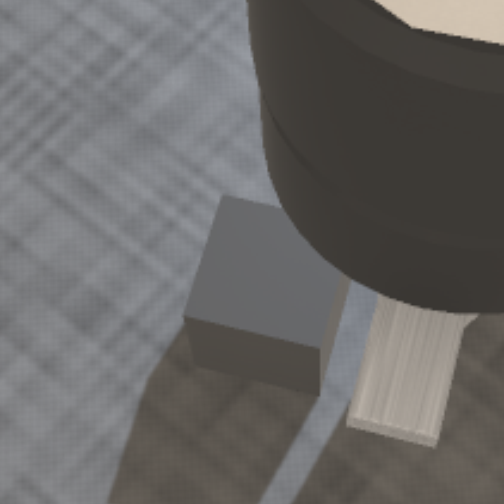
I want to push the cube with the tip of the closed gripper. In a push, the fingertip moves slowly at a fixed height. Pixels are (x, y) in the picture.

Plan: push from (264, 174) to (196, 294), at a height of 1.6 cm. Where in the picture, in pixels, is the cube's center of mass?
(272, 297)

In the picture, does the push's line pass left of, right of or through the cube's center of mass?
Left of it

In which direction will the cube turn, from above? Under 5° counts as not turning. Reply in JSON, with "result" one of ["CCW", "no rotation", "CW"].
{"result": "CCW"}
